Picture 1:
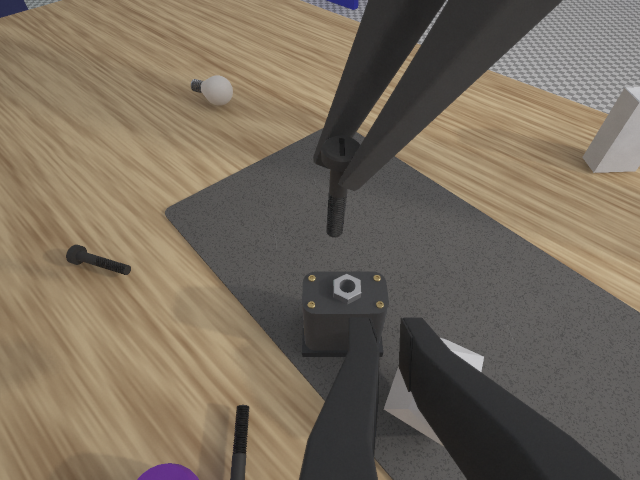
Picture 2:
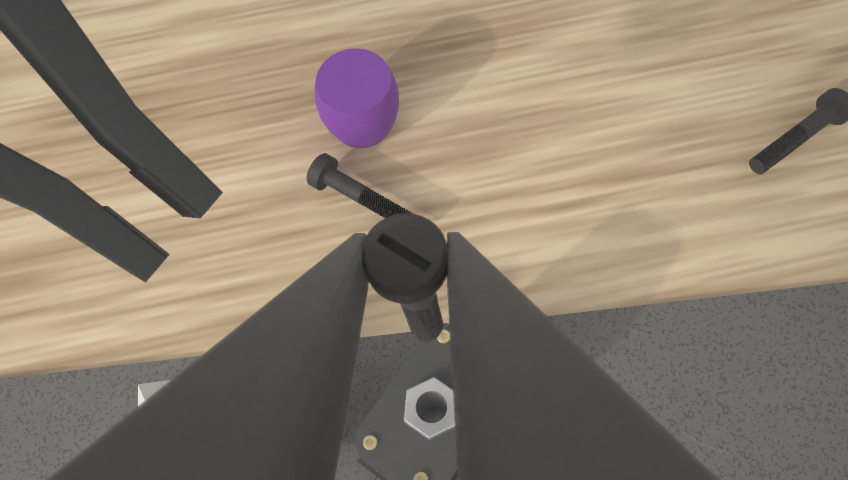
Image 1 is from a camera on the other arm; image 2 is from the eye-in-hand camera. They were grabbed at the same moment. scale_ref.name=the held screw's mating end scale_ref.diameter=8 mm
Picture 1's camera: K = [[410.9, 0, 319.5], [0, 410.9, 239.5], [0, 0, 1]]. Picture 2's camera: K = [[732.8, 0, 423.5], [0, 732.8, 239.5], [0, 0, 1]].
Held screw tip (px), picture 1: [334, 231]
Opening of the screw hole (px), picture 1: [347, 285]
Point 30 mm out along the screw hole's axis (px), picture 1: [350, 253]
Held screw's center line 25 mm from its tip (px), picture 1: [337, 194]
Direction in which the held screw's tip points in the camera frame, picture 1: [-0.03, 0.62, 0.78]
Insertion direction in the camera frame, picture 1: [0.00, 0.65, 0.76]
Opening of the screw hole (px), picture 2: [431, 407]
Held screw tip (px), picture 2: [426, 325]
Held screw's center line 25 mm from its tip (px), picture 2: [417, 294]
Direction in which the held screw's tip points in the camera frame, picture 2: [0.08, 0.36, 0.93]
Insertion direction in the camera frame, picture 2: [0.04, 0.37, 0.93]
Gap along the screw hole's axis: 54.2 mm
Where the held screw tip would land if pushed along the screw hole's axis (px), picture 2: [432, 371]
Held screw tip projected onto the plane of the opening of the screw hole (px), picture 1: [332, 294]
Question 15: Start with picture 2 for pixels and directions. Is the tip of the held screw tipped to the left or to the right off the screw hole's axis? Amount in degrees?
2.7° right
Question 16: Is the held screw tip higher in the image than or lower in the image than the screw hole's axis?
Higher
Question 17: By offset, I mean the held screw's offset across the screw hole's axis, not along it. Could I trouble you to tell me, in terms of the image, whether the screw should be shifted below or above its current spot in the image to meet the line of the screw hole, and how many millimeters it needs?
Below, 10.6 mm
